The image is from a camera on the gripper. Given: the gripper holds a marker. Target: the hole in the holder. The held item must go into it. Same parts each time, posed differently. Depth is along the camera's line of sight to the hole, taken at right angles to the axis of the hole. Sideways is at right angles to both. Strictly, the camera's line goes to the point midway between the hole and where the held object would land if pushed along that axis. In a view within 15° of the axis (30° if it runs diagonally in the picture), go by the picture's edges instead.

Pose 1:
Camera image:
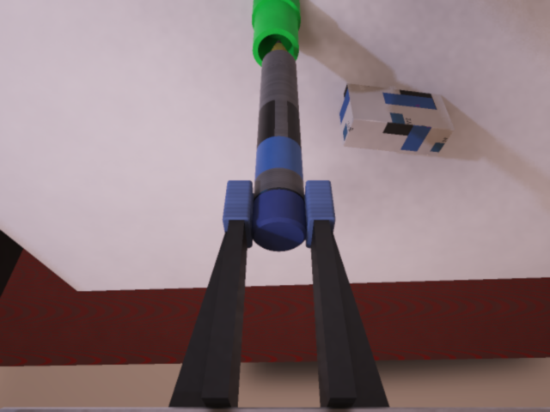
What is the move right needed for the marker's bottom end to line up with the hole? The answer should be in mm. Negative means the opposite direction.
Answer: -1.8

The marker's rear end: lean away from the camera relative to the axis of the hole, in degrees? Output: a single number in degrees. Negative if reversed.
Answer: -5.2

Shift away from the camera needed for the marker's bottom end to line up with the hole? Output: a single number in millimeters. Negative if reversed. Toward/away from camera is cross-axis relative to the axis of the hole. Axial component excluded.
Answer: 6.4
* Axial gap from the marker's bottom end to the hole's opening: 1.1 mm

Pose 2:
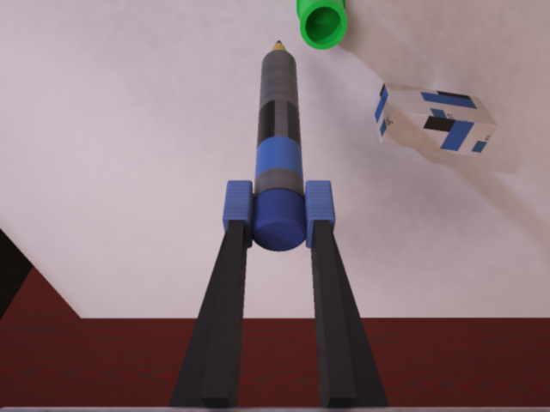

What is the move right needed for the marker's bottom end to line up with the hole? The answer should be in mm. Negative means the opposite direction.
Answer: 25.1

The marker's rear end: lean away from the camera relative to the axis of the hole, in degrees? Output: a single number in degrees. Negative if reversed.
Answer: 3.4

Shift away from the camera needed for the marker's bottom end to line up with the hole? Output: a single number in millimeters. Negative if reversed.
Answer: -3.3
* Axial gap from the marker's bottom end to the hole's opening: 10.6 mm

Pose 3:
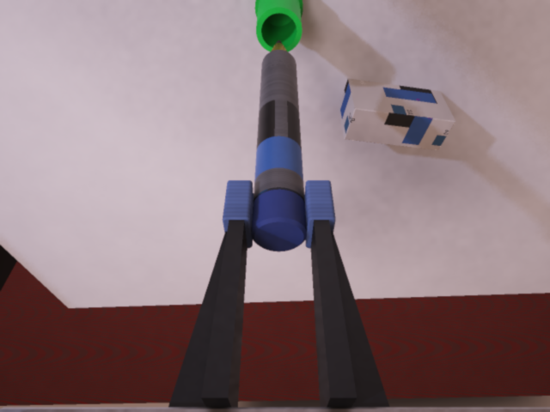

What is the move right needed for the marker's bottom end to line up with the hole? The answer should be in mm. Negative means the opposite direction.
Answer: 0.0

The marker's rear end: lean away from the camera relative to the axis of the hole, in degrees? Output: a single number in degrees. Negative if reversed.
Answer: 0.0

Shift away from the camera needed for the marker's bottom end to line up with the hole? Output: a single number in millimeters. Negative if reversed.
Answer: 0.0
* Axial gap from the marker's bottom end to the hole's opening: 12.8 mm

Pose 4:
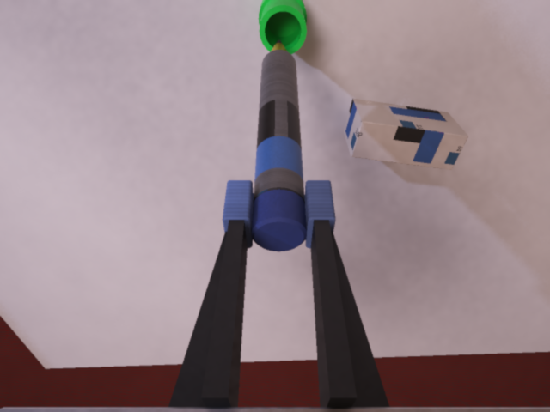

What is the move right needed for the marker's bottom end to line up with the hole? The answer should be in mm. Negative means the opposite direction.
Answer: 2.2

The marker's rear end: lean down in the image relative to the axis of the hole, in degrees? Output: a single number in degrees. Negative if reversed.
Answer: 11.0

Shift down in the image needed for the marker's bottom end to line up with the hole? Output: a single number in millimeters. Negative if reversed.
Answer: -3.9

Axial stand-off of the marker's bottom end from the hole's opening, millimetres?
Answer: Hard to tell when looking along the axis: about 3 to 27 mm. A side view would help.

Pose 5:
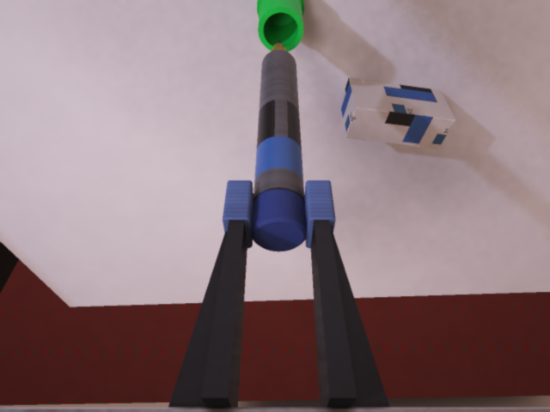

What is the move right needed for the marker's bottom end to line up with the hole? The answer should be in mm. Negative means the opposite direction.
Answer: 1.0

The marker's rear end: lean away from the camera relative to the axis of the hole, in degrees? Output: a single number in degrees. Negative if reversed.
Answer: 0.0

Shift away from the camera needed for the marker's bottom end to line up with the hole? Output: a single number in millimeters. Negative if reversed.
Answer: 0.6
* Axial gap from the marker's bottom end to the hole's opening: 15.2 mm

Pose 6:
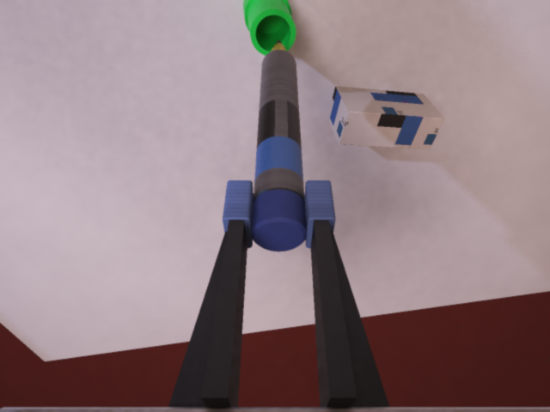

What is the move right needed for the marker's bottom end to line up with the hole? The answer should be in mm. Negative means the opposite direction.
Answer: -1.9

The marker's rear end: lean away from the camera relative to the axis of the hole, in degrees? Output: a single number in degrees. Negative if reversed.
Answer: 3.5

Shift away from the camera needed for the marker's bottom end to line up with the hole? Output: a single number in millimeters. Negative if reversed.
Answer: -0.6
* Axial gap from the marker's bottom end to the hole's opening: 12.9 mm

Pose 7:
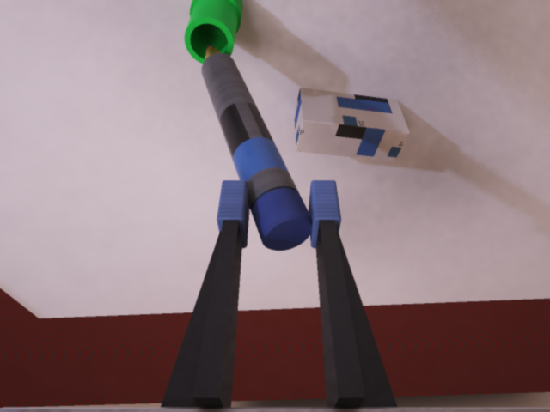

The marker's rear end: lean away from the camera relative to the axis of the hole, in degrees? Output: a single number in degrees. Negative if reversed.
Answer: -6.4

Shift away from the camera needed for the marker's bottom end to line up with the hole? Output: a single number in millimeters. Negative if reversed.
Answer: -0.9
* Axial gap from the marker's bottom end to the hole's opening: 1.4 mm

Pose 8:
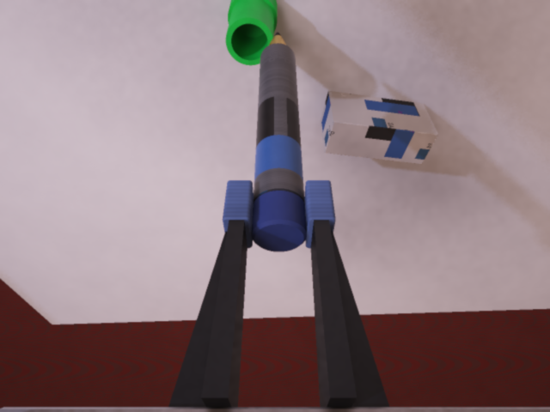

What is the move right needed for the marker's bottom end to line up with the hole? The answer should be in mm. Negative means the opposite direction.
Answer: -15.1

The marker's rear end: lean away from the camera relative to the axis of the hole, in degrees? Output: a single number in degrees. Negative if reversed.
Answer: 3.9

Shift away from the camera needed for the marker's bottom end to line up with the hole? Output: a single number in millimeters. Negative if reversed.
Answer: 6.9
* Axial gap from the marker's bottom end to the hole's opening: 1.0 mm
